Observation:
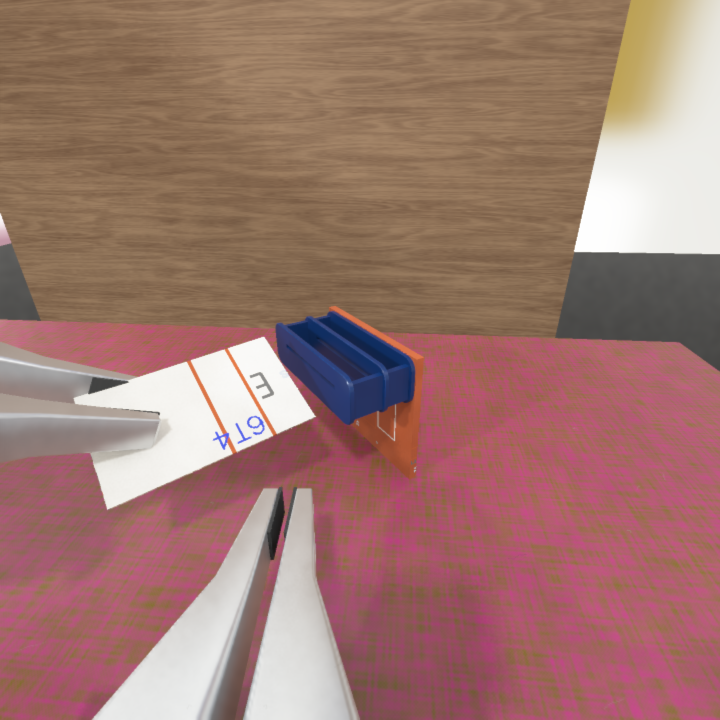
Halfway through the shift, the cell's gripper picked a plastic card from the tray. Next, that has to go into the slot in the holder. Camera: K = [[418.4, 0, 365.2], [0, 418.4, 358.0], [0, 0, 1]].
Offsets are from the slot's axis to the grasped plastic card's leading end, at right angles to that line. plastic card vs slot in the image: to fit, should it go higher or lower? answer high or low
high

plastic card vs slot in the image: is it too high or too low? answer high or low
low

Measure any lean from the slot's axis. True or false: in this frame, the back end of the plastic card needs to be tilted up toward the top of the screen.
True

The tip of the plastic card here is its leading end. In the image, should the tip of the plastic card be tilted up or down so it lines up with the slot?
down

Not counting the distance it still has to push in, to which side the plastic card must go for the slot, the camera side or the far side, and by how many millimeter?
To the far side, 4.8 mm.

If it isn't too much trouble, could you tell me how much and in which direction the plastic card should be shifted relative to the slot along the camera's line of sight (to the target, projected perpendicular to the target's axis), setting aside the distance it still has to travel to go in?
4.8 mm away from the camera

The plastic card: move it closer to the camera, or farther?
Farther
